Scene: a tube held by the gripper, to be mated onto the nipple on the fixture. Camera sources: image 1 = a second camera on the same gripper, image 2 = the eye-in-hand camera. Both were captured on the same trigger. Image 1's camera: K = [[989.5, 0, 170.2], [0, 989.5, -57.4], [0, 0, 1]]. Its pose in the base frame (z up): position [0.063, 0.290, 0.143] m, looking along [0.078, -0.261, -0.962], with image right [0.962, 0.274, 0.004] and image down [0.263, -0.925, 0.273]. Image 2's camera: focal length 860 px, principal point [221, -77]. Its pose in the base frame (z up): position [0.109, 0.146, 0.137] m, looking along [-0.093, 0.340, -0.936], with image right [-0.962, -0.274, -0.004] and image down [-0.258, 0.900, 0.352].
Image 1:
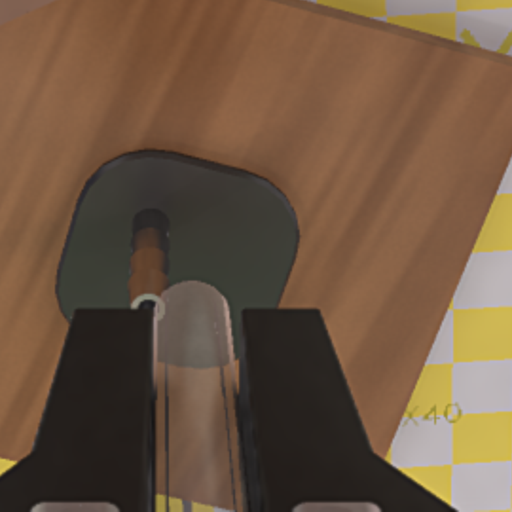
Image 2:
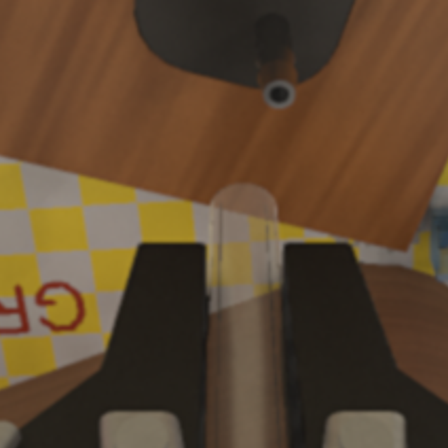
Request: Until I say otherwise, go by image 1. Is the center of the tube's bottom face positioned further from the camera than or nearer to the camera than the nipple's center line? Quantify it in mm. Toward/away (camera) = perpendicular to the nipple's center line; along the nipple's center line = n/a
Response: nearer, 9.2 mm
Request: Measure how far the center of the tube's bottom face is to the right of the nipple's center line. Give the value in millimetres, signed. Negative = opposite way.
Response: +5.5
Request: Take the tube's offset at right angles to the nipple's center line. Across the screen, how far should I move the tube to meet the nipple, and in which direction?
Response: 5.5 mm to the left
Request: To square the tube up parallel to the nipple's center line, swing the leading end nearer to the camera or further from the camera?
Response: nearer
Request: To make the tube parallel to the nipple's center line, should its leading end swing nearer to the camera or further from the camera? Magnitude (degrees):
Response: nearer, 3°
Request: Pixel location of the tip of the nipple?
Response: [148, 308]
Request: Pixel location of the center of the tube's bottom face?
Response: [191, 312]
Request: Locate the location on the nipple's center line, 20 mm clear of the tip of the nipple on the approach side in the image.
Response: [145, 417]
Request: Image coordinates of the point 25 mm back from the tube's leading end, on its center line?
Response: [199, 469]
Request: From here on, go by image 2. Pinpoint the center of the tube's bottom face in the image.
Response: [243, 208]
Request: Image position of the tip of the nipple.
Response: [279, 94]
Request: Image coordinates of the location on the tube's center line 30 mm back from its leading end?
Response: [247, 412]
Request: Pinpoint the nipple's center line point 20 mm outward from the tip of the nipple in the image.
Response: [288, 181]
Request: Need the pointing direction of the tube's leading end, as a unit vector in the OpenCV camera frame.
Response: [0.01, -0.39, 0.92]
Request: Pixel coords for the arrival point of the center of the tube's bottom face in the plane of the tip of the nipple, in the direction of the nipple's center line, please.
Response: [241, 148]
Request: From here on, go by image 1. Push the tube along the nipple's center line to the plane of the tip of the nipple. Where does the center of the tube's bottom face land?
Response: [189, 248]
